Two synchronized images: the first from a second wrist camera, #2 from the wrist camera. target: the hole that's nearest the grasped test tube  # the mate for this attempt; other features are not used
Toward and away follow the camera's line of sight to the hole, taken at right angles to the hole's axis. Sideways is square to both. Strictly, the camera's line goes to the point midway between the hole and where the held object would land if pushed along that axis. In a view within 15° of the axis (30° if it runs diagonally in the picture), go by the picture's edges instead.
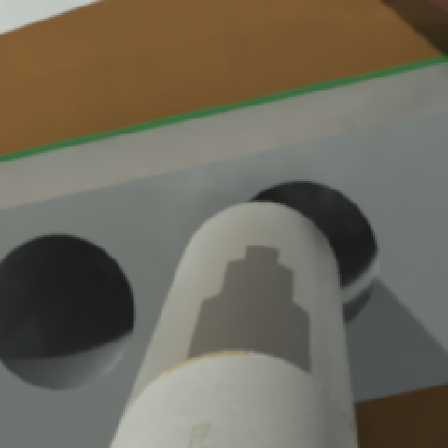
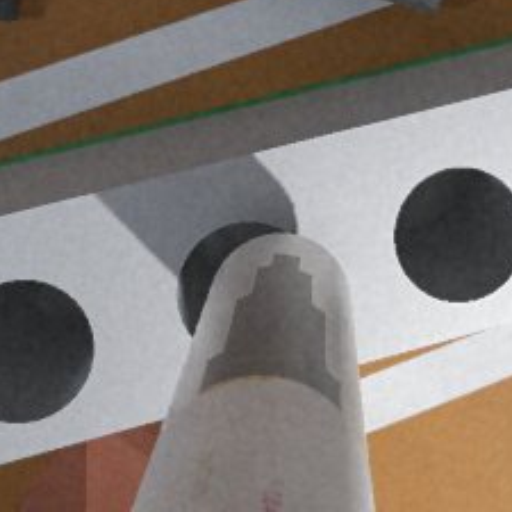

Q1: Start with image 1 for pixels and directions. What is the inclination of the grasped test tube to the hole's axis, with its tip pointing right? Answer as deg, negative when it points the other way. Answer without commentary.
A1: -5

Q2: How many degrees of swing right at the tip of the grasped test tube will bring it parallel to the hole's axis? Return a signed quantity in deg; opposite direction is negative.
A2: 5

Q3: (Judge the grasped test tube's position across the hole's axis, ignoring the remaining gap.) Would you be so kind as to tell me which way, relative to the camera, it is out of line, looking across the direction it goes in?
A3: Away from the camera
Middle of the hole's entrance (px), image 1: (300, 259)
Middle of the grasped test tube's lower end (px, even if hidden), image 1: (258, 280)
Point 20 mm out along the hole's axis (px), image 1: (288, 296)
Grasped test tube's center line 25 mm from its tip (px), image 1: (252, 334)
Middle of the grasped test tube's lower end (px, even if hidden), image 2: (280, 303)
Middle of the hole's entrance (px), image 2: (246, 291)
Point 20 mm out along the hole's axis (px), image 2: (249, 327)
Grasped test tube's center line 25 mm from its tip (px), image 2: (274, 354)
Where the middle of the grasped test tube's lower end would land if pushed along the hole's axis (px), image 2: (277, 286)
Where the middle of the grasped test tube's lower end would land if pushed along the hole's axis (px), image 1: (266, 263)
